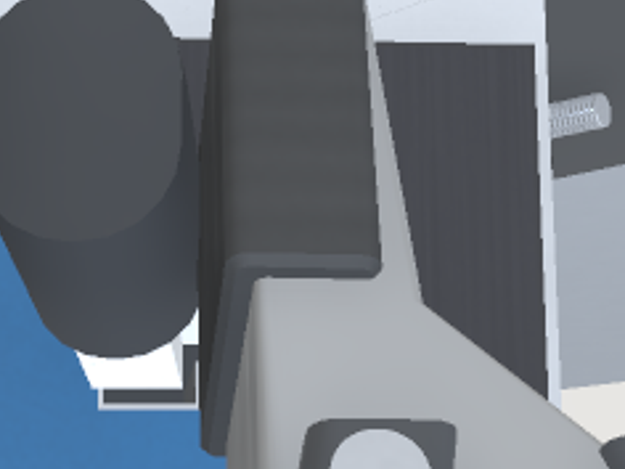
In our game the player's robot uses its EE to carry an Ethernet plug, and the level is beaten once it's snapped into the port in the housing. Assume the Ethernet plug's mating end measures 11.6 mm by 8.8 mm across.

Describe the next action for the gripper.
Swing the Ethernet plug's rear end 7° right and 5° down in the image, pivoting on its tip. Move the Ethernet plug 1.0 mm right. Then guide it straight in.
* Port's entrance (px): (149, 326)
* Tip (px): (138, 313)
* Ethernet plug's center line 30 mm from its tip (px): (94, 165)
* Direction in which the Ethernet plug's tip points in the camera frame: [0.07, 0.29, 0.95]
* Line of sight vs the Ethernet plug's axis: 17°
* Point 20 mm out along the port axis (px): (160, 268)
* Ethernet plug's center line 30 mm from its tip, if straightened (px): (155, 210)
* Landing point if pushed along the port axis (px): (136, 326)
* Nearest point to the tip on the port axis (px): (152, 313)
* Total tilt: 9°
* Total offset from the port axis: 1.0 mm
